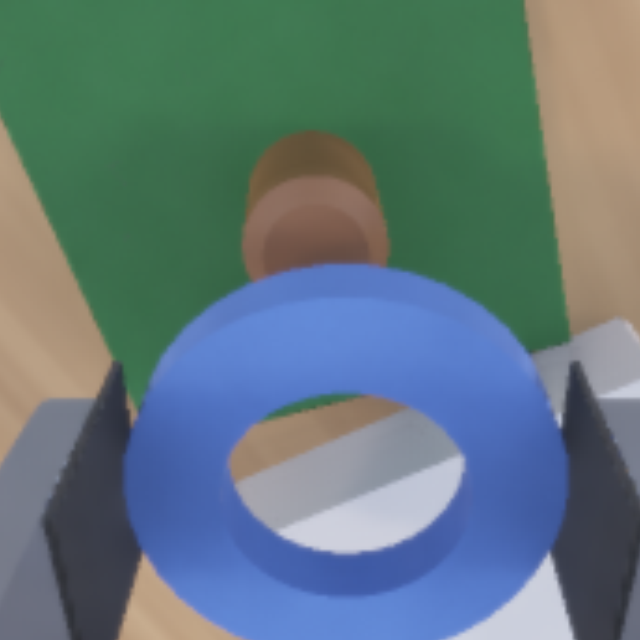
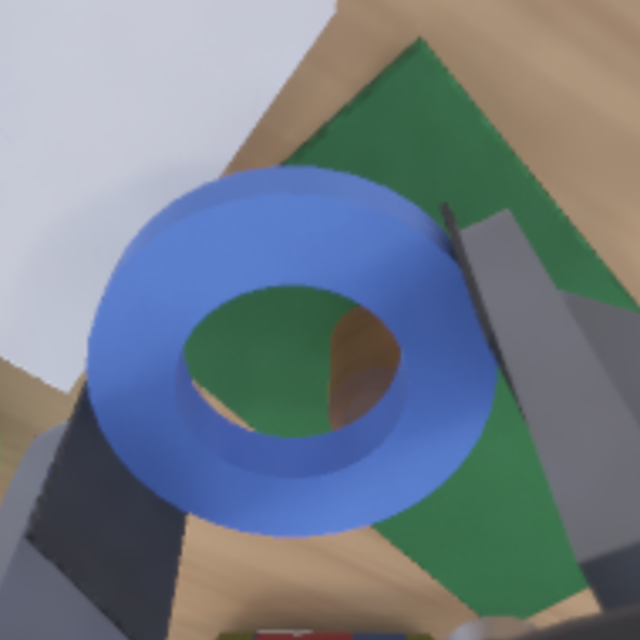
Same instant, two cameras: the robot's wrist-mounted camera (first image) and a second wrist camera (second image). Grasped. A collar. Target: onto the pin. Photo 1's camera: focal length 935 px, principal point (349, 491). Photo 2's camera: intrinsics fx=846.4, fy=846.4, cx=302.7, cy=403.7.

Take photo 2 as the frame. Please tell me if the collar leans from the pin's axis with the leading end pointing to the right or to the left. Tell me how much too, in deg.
Left, 3°

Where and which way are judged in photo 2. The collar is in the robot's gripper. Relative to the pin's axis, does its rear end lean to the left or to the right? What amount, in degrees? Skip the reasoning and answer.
Right, 3°

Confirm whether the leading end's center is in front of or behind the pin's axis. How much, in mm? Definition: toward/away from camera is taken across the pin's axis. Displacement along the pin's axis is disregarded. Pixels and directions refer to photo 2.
In front, 15 mm
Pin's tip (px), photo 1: (316, 257)
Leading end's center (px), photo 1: (346, 460)
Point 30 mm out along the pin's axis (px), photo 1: (326, 416)
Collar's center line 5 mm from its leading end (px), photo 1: (346, 488)
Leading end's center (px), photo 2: (292, 351)
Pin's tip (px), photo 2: (384, 422)
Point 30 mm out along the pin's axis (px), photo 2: (393, 610)
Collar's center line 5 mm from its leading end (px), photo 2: (292, 376)
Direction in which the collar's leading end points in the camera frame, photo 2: [0.00, -0.58, 0.82]
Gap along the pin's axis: 7 mm
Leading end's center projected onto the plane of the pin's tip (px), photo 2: (296, 317)
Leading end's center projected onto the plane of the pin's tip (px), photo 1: (343, 423)
